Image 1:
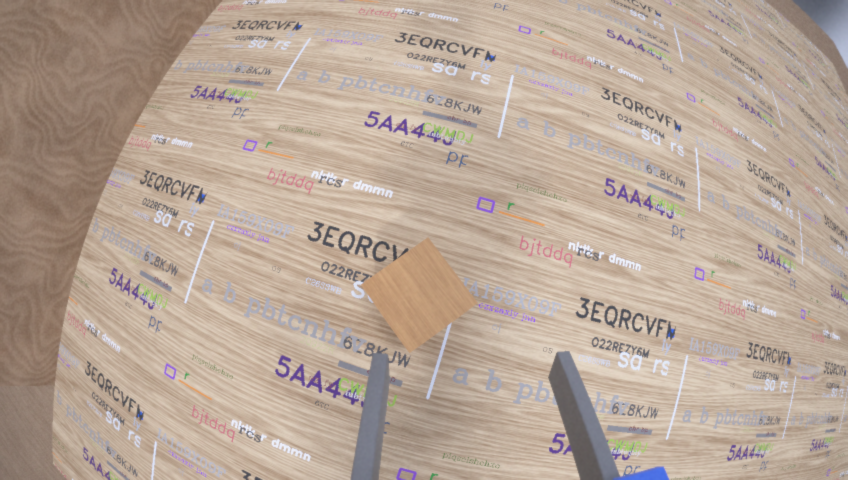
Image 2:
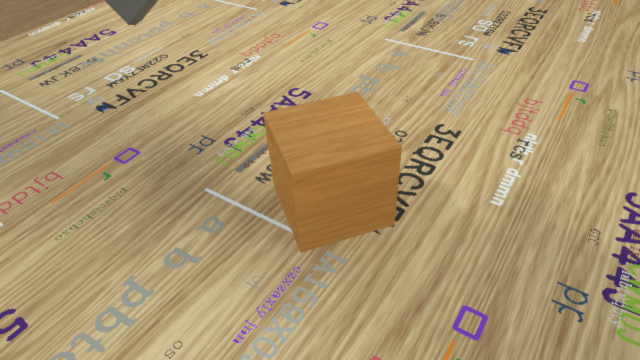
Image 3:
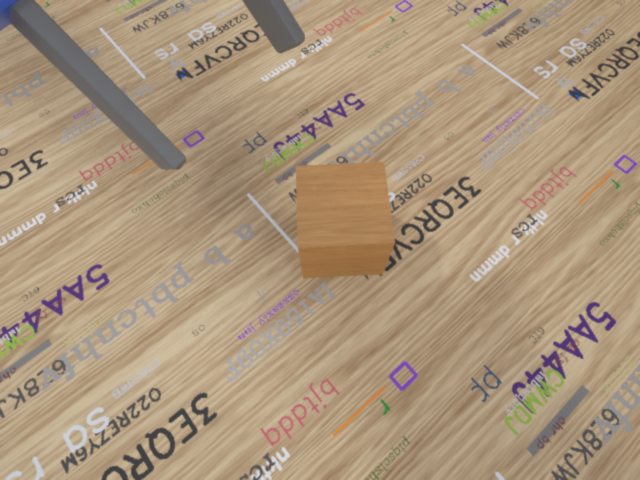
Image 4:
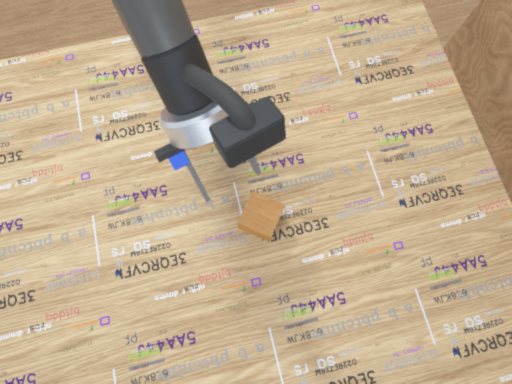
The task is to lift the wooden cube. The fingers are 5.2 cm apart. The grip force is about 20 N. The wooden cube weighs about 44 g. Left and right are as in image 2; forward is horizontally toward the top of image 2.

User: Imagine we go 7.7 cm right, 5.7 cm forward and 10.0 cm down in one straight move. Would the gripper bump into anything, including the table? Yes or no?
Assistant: Yes
